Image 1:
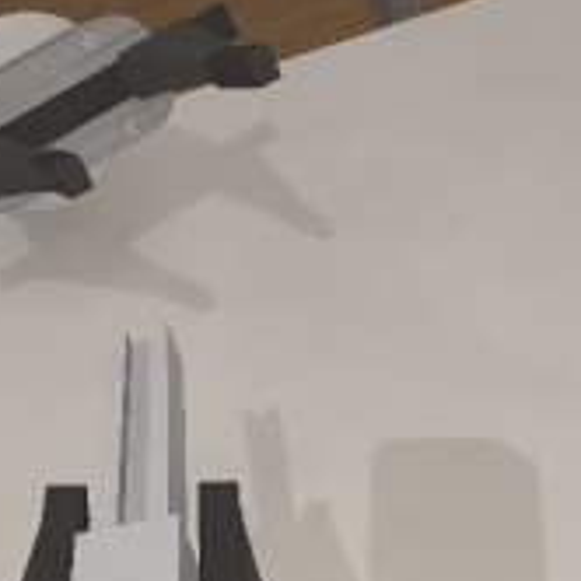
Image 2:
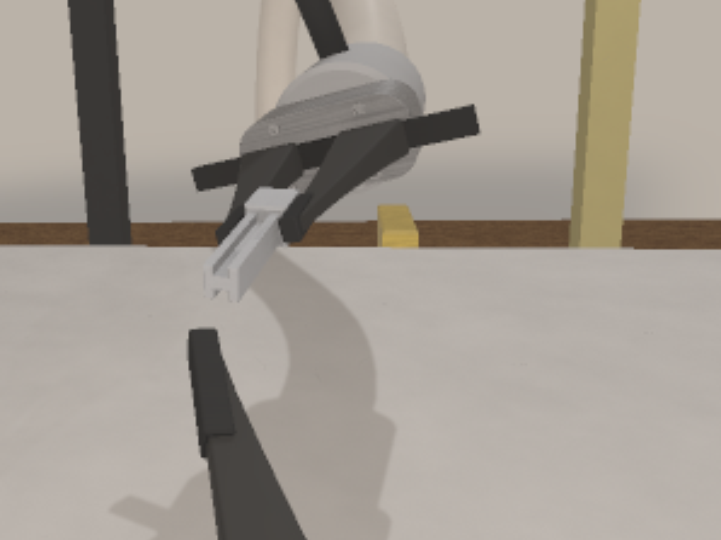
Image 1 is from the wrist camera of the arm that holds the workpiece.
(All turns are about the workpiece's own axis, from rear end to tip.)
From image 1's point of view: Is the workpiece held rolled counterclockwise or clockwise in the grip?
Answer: Counterclockwise

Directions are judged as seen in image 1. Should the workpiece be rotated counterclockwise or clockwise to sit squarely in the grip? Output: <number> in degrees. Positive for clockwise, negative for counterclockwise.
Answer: +14.8
